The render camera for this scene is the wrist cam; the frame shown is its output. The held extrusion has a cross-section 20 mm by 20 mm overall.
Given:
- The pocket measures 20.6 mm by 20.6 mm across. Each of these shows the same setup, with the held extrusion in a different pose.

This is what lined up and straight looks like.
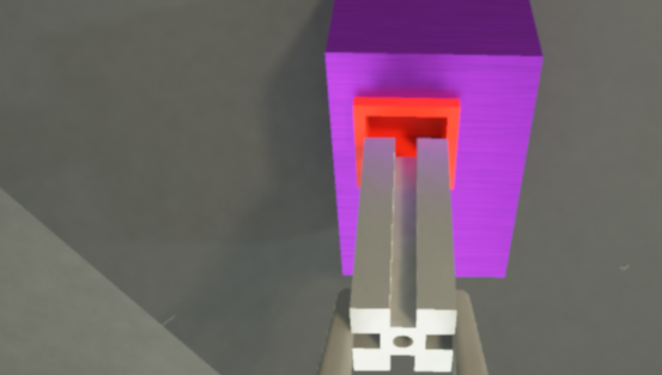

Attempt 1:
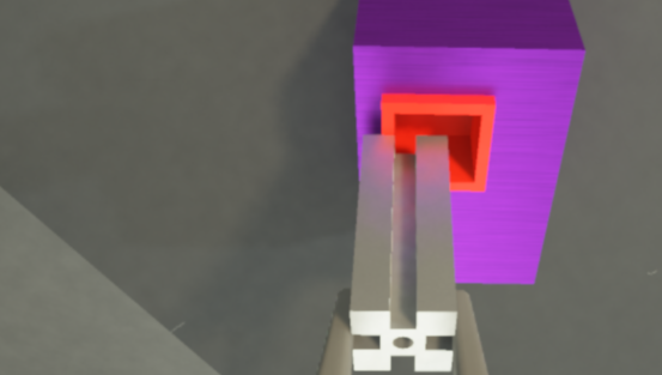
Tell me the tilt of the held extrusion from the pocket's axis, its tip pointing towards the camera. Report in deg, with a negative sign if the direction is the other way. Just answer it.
2

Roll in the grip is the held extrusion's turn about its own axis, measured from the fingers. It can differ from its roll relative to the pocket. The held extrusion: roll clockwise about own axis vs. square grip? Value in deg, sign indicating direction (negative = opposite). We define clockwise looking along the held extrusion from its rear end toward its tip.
0

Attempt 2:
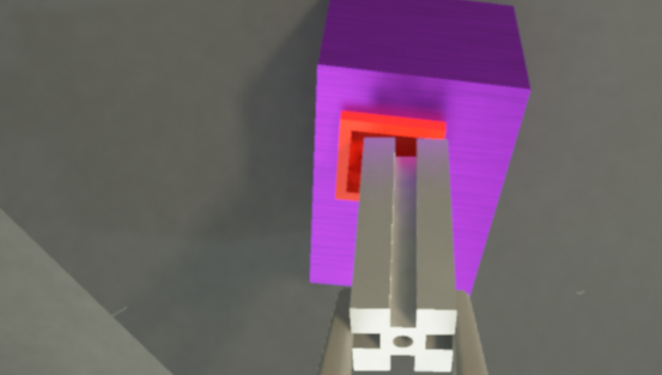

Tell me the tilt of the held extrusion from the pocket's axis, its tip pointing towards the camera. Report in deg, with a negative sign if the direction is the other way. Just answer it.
0

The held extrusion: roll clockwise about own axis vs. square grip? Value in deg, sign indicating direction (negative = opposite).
0
